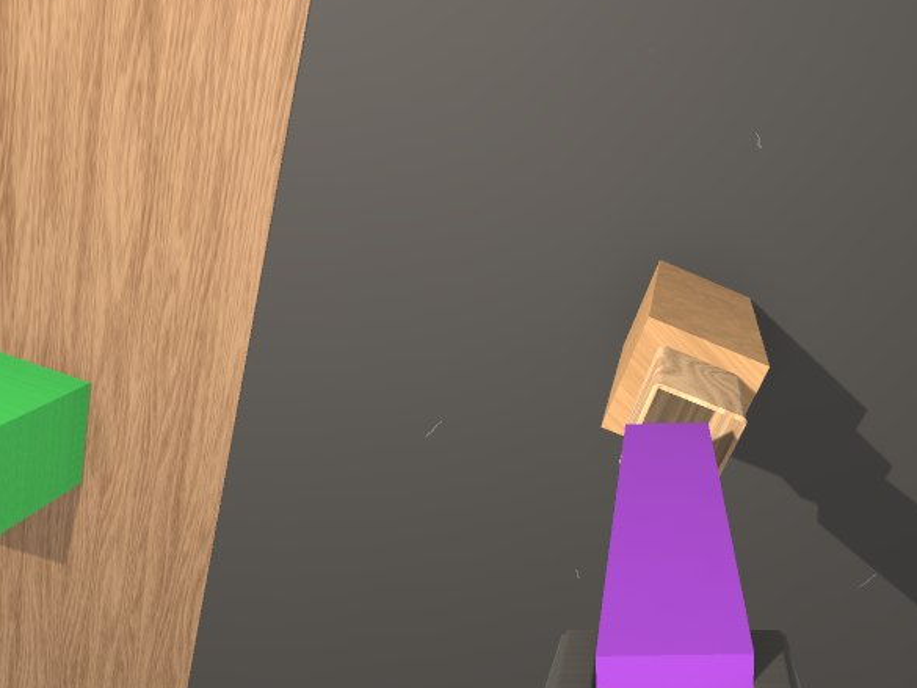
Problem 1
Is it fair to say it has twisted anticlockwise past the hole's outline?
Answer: Yes
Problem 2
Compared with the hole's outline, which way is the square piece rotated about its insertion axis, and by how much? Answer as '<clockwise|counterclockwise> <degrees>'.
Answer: counterclockwise 23
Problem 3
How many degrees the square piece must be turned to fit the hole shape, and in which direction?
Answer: 23° clockwise
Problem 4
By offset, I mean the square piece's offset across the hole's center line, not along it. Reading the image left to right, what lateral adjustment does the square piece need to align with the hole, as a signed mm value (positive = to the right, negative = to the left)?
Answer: +5.4 mm
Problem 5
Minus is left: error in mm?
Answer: -5.4 mm
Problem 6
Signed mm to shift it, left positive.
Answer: -5.4 mm
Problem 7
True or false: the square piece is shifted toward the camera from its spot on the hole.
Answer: False
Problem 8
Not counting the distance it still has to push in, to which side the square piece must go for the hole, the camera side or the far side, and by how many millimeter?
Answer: To the camera side, 3.2 mm.
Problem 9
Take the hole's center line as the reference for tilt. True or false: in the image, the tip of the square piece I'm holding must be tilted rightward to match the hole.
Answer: True
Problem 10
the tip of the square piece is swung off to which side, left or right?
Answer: left
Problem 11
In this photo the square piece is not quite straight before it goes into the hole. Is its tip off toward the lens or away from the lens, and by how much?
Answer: Away from the lens, 5°
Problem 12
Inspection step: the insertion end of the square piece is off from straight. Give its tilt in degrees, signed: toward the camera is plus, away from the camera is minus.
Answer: -5°
